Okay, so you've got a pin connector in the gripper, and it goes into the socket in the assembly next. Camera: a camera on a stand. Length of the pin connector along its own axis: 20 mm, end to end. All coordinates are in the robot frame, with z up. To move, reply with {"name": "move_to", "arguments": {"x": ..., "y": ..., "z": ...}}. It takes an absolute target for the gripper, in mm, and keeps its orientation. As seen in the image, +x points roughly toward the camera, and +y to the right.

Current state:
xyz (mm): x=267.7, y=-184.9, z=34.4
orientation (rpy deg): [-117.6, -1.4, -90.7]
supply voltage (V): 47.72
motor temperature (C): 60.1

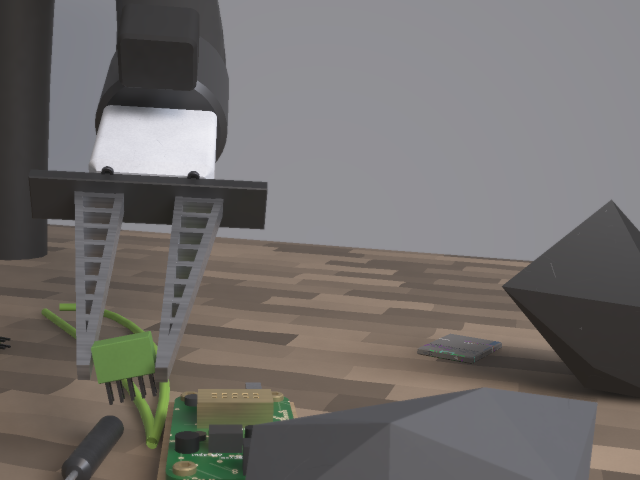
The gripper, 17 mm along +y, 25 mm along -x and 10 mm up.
{"name": "move_to", "arguments": {"x": 242.7, "y": -167.9, "z": 44.4}}
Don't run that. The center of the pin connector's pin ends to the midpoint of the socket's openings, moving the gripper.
{"name": "move_to", "arguments": {"x": 259.3, "y": -151.9, "z": 32.7}}
